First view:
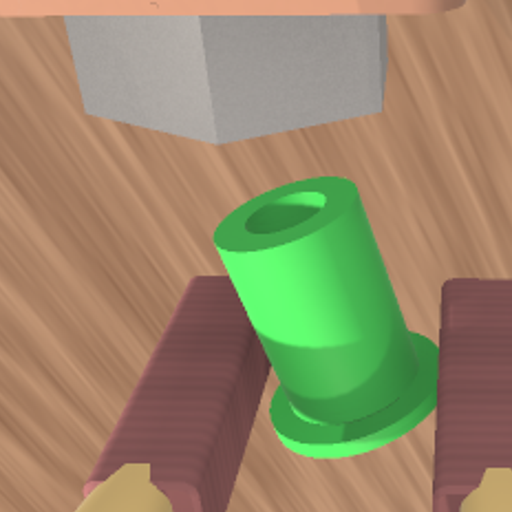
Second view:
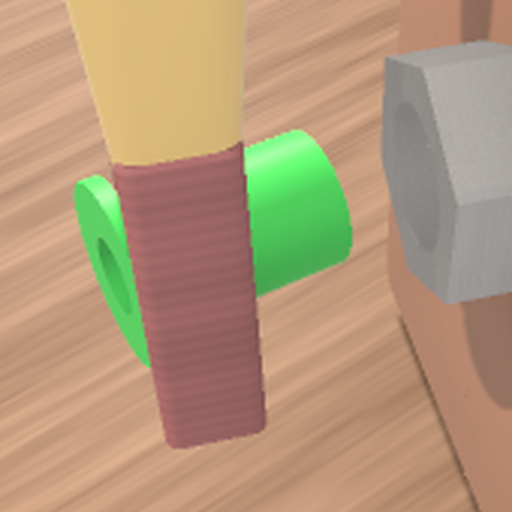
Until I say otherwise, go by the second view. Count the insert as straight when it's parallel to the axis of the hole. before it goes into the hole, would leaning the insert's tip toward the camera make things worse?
no
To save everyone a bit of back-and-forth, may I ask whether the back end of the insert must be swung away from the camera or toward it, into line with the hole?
Away
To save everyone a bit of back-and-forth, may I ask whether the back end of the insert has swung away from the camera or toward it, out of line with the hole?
Toward
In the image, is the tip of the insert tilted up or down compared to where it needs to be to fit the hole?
up
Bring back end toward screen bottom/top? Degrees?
Toward screen top, 10.2°
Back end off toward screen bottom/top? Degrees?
Toward screen bottom, 10.2°
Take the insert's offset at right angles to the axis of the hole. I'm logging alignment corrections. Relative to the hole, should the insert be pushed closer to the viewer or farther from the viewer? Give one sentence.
It should be pushed farther from the viewer.
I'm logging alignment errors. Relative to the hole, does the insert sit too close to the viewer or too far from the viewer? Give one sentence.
It sits too close to the viewer.
